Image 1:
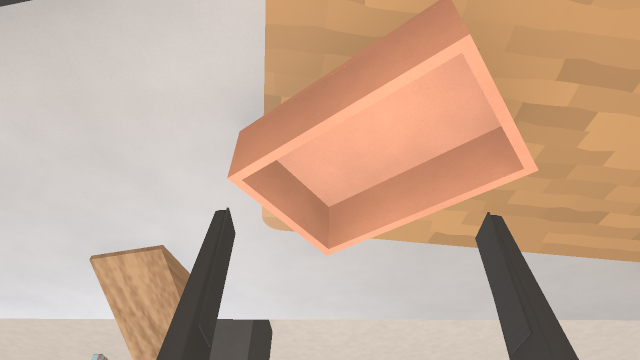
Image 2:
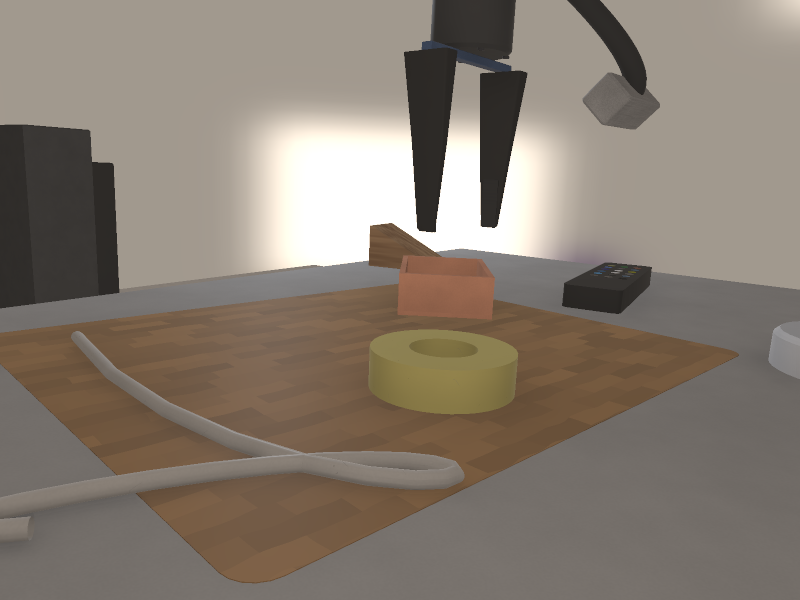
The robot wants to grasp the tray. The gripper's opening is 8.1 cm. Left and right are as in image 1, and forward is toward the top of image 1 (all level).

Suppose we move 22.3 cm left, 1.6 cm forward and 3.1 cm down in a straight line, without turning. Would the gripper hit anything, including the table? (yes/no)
no
